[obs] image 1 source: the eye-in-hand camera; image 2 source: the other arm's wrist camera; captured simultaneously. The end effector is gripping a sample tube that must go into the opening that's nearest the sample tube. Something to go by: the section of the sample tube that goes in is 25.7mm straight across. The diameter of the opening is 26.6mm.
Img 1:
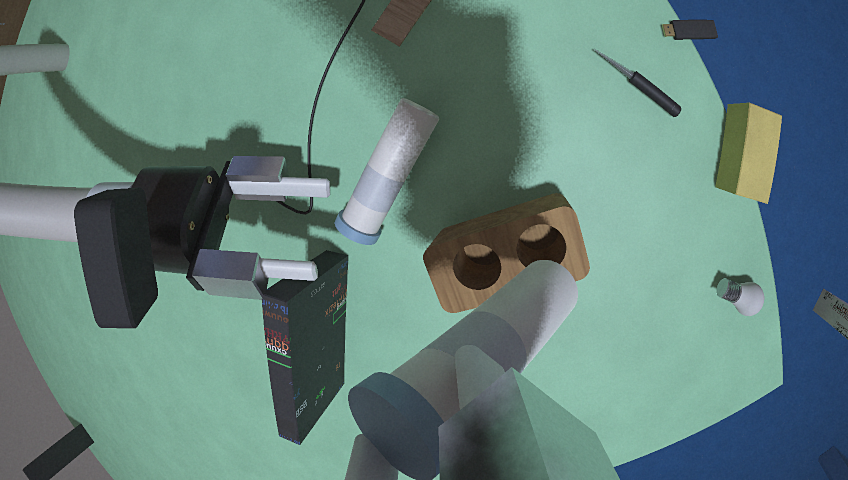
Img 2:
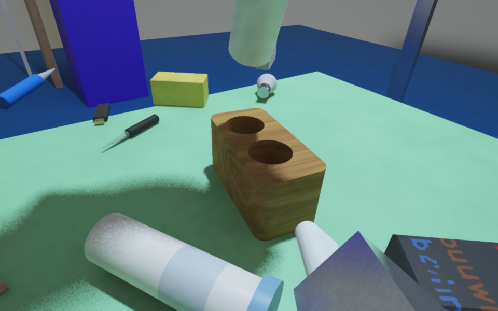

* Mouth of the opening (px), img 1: [541, 248]
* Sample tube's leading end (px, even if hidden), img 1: [549, 288]
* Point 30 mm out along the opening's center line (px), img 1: [544, 269]
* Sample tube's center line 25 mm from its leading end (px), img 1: [520, 318]
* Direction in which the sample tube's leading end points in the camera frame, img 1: [0.66, -0.32, 0.67]
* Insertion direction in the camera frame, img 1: [0.25, -0.28, 0.93]
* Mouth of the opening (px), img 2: [245, 124]
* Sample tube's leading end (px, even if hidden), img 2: [249, 52]
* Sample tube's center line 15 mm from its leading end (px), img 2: [254, 30]
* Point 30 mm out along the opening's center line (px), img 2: [246, 81]
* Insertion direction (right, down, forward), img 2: [-0.04, 0.83, 0.55]
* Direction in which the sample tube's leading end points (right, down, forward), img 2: [-0.17, 0.48, 0.86]
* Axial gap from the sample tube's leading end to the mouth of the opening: 47.4 mm
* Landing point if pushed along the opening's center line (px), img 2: [247, 123]
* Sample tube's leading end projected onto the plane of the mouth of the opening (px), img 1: [543, 251]

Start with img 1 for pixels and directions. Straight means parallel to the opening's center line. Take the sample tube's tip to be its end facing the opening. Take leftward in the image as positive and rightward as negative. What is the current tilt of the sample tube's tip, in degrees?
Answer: -28°

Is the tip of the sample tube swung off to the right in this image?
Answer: Yes.

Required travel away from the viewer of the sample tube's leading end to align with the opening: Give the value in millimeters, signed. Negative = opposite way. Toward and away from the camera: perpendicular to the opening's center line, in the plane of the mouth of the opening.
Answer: -1.8

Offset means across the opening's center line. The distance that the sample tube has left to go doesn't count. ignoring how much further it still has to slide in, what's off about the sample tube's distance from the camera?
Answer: it's too far
